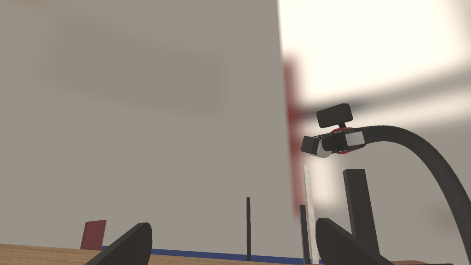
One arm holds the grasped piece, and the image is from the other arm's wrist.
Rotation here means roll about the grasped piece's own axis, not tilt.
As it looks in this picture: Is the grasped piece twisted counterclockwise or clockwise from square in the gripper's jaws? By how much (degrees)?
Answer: 20.9° clockwise
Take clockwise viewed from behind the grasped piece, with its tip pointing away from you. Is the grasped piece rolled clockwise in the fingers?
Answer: no
